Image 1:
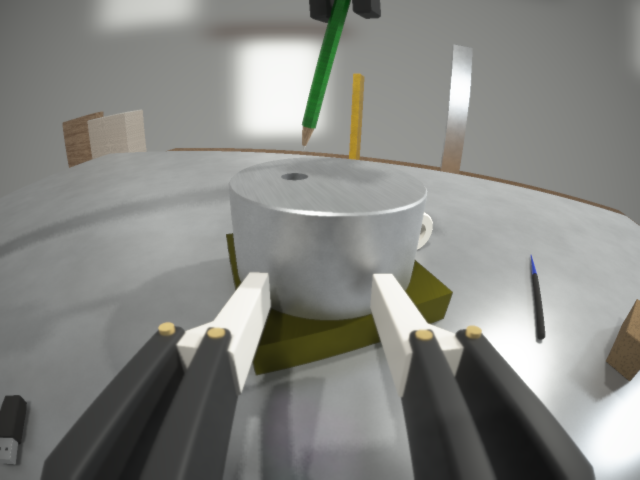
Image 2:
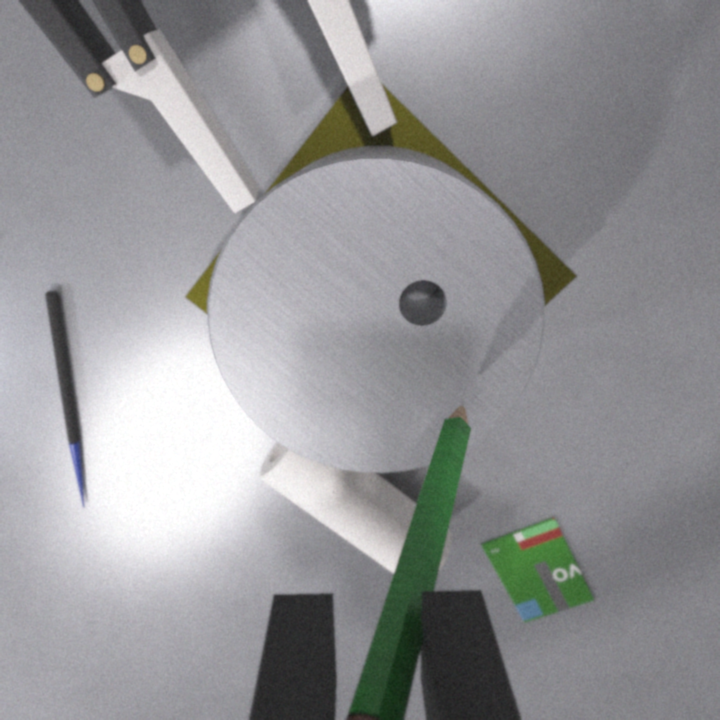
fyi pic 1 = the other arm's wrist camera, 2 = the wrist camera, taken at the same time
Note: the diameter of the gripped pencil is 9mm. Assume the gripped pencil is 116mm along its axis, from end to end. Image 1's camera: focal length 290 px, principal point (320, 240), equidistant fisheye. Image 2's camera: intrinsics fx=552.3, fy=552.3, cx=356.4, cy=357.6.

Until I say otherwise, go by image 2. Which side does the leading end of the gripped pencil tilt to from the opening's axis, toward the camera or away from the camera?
away
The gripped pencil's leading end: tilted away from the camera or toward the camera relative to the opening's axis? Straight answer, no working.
away
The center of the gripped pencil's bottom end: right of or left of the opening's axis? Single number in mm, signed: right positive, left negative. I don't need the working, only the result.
4.6
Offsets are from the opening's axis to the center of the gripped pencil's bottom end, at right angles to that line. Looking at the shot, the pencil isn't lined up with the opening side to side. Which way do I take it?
Left
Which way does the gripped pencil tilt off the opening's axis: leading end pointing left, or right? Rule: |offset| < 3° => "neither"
right
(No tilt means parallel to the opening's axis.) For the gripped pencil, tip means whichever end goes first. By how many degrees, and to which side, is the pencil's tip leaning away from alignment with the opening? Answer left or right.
14 degrees, right
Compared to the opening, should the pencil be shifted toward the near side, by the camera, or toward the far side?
Toward the near side, 32.2 mm.
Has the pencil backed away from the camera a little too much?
Yes
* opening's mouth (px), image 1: (294, 176)
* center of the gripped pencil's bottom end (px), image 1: (302, 151)
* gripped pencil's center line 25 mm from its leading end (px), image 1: (311, 113)
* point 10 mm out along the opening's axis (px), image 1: (294, 157)
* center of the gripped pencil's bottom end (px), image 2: (462, 403)
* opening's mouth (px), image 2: (422, 303)
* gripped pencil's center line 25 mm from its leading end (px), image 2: (451, 445)
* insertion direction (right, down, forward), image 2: [0.05, -0.40, 0.92]
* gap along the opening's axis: 7.6 mm
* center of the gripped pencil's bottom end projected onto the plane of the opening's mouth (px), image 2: (459, 392)
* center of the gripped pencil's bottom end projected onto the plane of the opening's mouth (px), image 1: (302, 163)
